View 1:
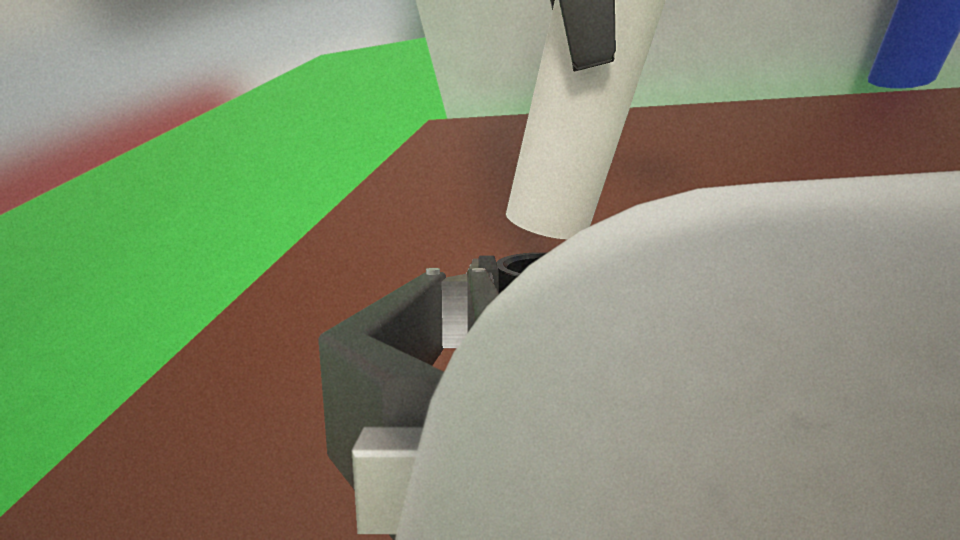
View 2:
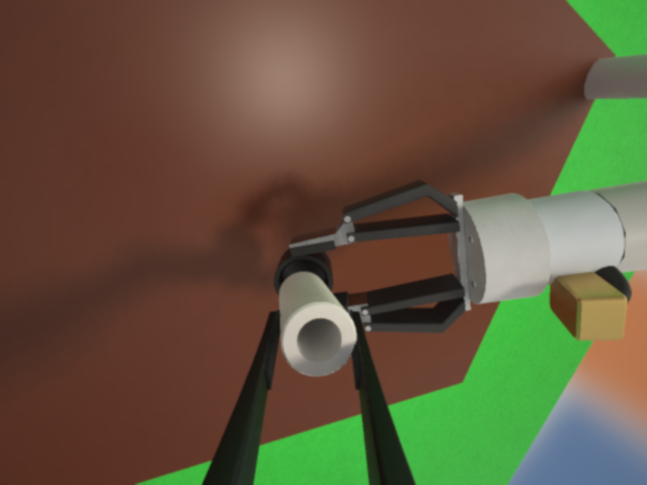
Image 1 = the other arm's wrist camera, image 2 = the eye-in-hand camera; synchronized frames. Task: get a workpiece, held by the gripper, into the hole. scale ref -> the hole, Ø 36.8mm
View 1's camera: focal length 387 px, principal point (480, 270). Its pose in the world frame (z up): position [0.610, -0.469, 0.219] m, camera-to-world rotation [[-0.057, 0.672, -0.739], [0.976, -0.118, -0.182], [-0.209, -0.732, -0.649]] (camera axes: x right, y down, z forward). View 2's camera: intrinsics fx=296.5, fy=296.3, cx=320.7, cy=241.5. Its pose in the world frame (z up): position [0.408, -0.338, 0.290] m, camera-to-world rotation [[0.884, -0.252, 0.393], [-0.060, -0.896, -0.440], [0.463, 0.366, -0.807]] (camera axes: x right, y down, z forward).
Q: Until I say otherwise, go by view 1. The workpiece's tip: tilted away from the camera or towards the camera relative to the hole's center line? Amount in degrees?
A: 9° away

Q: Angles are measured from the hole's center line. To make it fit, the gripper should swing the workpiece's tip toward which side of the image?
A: Right
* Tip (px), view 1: (546, 222)
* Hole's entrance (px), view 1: (548, 263)
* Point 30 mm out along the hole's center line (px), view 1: (551, 195)
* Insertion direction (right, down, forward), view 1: [0.01, 0.96, 0.27]
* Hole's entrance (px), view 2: (303, 282)
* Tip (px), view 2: (303, 295)
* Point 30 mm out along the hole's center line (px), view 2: (300, 301)
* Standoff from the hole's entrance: 19 mm
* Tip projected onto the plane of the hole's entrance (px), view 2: (304, 284)
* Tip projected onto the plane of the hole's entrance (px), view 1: (545, 264)
